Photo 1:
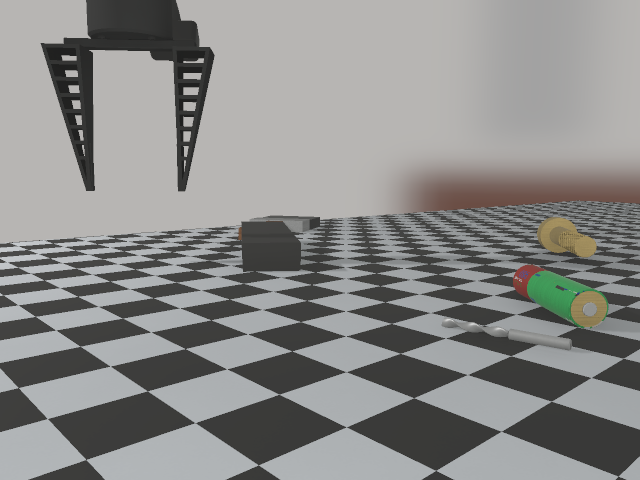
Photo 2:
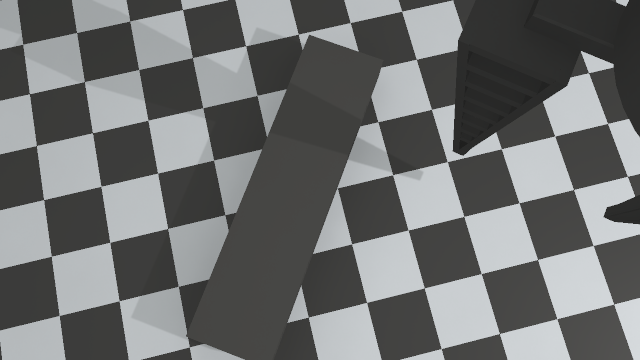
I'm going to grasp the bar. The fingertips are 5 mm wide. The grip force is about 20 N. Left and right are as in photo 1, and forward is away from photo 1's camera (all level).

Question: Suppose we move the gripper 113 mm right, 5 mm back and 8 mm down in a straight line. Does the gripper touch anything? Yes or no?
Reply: No
